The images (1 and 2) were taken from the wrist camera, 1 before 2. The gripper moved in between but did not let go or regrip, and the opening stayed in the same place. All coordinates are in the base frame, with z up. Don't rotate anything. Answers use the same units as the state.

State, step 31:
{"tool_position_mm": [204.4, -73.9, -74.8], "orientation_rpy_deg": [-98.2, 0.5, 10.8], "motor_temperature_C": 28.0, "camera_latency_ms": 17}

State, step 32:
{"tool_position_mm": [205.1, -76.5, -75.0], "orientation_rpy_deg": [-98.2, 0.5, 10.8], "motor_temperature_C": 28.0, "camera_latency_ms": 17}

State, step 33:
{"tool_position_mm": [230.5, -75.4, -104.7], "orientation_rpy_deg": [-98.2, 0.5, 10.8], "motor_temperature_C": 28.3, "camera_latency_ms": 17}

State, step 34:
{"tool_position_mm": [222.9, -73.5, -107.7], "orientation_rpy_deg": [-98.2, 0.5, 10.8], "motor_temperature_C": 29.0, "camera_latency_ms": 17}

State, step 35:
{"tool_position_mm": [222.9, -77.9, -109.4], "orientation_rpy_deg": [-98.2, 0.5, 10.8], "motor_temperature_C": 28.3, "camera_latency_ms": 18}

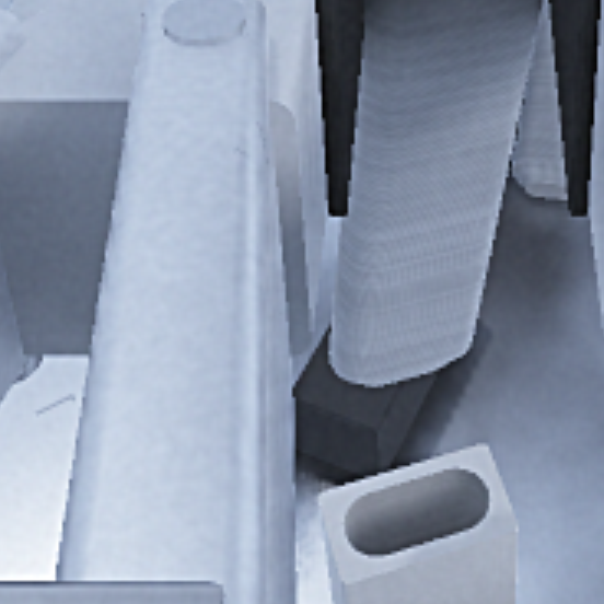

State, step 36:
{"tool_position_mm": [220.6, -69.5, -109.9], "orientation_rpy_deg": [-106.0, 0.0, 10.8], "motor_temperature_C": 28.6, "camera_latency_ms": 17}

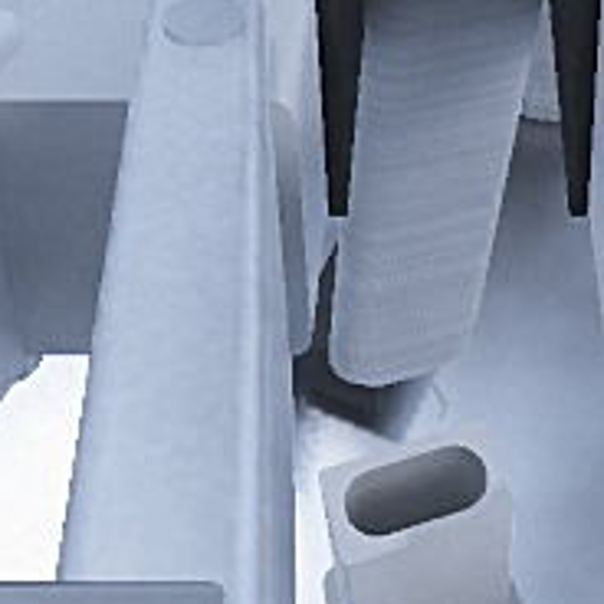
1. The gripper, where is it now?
[220.6, -69.5, -109.9]
